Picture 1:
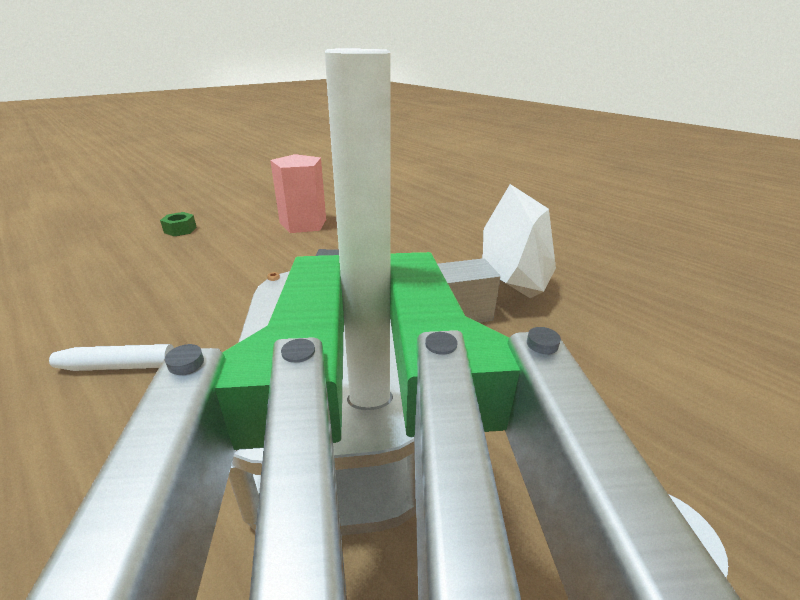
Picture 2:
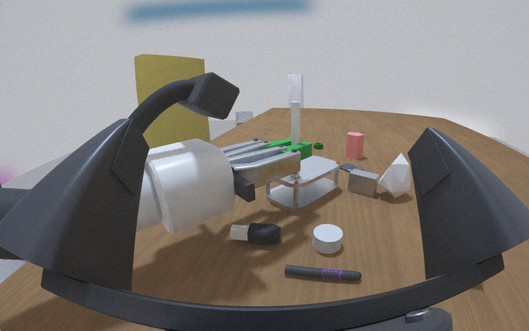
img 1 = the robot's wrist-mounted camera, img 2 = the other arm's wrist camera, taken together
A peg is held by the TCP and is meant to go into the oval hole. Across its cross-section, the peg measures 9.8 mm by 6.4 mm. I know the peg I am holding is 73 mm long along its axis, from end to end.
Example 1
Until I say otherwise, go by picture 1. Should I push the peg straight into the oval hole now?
Yes. It's lined up and straight, so push it straight in.

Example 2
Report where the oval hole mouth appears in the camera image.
[370, 398]

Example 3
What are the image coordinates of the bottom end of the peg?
[369, 398]

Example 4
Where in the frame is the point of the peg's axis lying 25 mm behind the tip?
[366, 313]

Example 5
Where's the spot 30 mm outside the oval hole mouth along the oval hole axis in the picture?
[366, 293]

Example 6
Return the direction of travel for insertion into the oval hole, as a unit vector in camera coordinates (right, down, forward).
[-0.01, 0.84, 0.54]

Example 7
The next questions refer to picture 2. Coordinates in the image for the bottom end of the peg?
[295, 176]

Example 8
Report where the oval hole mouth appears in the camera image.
[295, 176]

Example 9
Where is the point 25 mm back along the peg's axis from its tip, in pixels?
[295, 152]

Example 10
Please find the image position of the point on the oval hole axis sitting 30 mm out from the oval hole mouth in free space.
[295, 147]

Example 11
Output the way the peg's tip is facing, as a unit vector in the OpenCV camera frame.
[0.04, 0.94, 0.35]

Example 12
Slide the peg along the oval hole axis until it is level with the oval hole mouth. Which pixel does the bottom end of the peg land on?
[295, 176]

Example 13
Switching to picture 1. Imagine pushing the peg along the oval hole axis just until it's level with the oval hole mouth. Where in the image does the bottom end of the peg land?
[369, 398]
